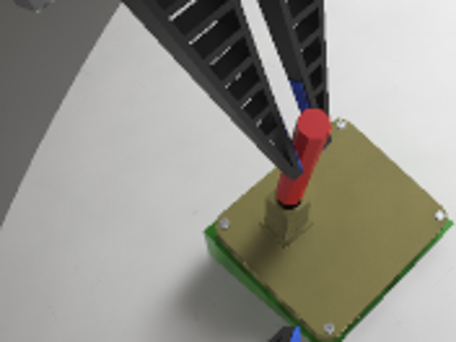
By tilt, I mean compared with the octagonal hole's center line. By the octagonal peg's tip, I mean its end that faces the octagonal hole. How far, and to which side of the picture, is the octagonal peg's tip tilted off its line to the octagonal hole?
5° to the left
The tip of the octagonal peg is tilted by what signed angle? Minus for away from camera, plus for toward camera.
-3°
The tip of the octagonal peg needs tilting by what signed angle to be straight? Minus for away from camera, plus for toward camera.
+3°
